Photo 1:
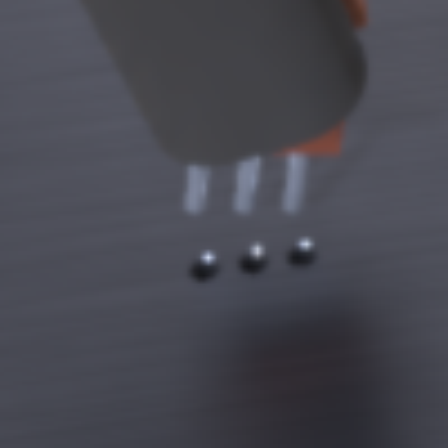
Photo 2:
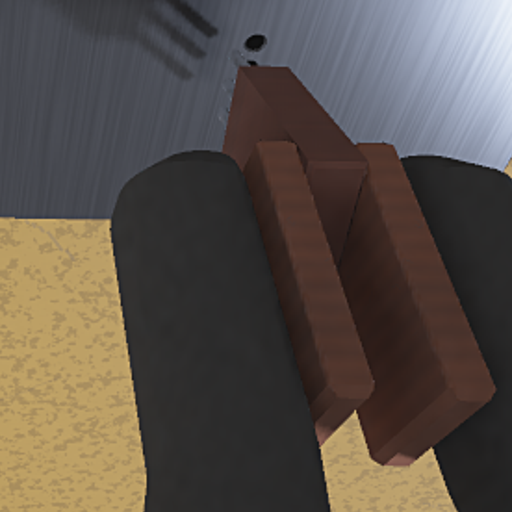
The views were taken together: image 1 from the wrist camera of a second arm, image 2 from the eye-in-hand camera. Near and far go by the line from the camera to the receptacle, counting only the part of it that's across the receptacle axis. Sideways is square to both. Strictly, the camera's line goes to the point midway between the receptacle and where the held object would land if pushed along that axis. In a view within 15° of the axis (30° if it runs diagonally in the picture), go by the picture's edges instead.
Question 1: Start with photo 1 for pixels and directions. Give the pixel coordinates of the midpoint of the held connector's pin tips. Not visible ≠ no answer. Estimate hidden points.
[244, 206]

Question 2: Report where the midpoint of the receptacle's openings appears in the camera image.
[253, 261]

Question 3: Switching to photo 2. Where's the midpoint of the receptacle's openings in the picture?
[248, 68]

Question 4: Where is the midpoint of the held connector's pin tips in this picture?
[228, 84]

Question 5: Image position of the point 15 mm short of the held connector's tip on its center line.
[296, 184]

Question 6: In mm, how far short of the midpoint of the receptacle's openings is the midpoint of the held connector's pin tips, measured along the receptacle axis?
2.0 mm

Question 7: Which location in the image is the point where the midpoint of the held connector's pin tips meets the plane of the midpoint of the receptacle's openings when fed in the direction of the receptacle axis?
[221, 69]

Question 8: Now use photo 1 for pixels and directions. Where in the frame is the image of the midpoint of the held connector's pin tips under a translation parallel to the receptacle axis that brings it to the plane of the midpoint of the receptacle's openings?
[249, 231]

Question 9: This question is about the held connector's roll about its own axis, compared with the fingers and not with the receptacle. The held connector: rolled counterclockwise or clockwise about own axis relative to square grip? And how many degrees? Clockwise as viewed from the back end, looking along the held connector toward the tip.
0 degrees

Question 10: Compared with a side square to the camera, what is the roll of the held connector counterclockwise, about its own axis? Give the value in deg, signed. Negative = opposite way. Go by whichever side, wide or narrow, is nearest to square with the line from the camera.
7

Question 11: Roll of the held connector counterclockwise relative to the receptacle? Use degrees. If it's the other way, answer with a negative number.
0

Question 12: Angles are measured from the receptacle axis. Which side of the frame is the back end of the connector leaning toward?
Right

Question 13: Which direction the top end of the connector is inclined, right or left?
It is inclined to the right.

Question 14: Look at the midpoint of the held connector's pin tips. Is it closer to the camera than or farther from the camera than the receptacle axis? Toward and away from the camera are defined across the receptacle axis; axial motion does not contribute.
Farther

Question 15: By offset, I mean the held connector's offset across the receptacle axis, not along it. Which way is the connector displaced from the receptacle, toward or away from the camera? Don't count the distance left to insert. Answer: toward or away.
away

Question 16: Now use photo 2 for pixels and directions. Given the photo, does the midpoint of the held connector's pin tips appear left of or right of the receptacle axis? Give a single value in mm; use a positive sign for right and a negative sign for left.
-1.9
